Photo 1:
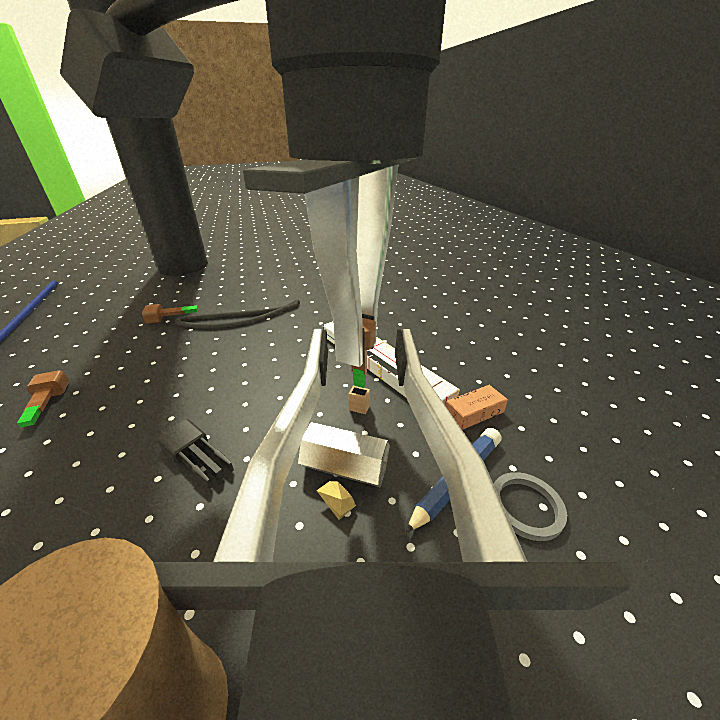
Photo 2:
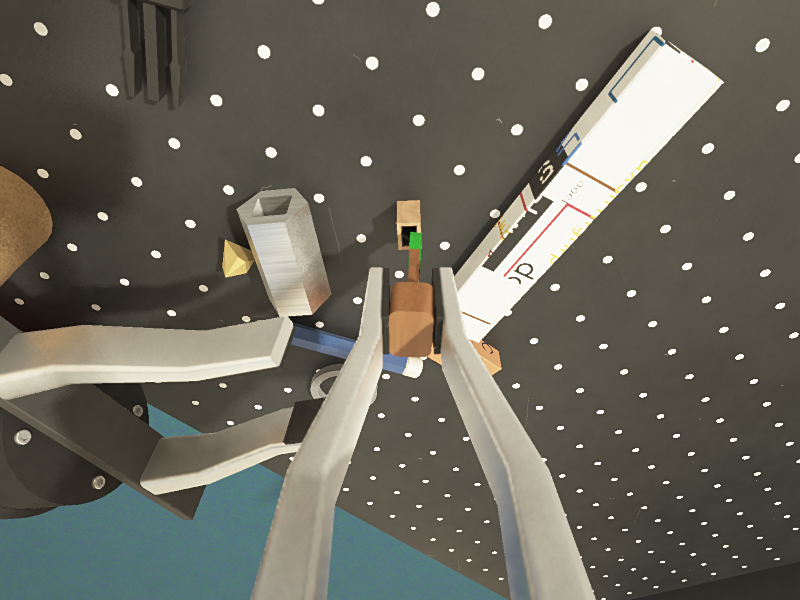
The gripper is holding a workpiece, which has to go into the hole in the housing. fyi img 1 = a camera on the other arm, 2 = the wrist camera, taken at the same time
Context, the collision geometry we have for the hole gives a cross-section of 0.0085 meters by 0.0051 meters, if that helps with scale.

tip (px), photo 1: x=359, y=385
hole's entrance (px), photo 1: x=359, y=391
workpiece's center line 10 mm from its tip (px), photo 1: x=359, y=373
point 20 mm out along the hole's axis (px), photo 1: x=359, y=367
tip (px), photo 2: x=415, y=240
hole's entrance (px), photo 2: x=409, y=236
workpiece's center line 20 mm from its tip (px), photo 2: x=413, y=274
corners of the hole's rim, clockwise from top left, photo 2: x=401, y=227, x=415, y=226, x=416, y=245, x=403, y=245
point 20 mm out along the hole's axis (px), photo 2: x=409, y=270
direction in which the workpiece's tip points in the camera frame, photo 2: [0.06, -0.67, 0.74]
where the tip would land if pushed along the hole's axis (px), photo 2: x=415, y=234
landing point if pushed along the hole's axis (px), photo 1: x=359, y=389

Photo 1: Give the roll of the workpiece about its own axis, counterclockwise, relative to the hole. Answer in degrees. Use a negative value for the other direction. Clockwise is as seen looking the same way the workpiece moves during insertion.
-3.7

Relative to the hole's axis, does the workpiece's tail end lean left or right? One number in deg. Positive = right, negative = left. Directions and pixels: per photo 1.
-1.1

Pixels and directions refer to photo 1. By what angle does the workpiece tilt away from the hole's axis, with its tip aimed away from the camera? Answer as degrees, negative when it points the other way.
2.4

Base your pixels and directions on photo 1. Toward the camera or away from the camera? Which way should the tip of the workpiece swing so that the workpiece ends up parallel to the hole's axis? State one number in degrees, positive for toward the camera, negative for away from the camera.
2.4

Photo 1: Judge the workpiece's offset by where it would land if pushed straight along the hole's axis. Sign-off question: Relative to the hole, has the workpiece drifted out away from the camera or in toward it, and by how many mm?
Out away from the camera, 2.4 mm

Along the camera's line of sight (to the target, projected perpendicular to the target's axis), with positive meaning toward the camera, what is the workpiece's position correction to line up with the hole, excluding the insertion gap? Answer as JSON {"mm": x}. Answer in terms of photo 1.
{"mm": 2.4}

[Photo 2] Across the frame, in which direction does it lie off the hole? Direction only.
right

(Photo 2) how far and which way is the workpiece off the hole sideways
2.4 mm right
